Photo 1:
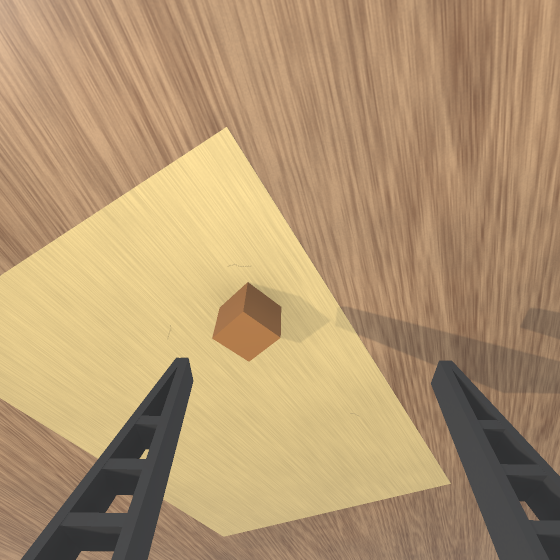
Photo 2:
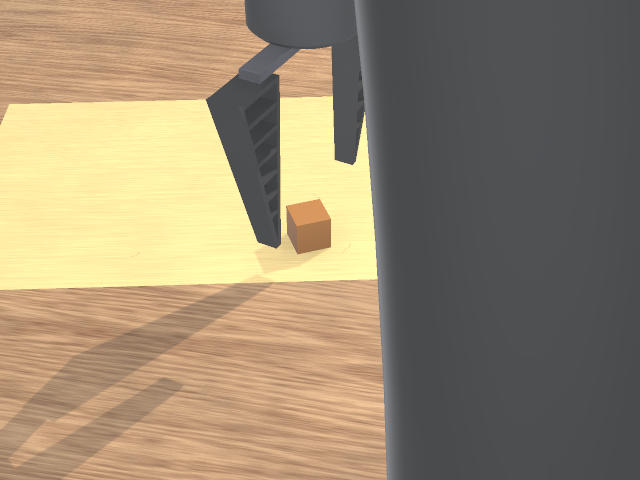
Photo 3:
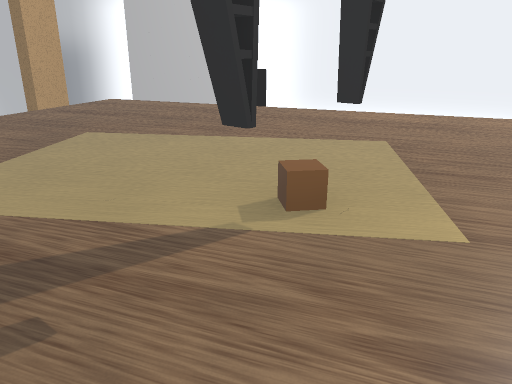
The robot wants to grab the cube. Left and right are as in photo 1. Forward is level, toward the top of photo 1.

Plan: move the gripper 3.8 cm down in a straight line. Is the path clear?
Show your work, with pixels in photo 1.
Path of the gripper's tip: [312, 370] to [307, 306]
Height above the table: 5.7 cm to 1.9 cm
Nothing is in the way.
Answer: Yes.
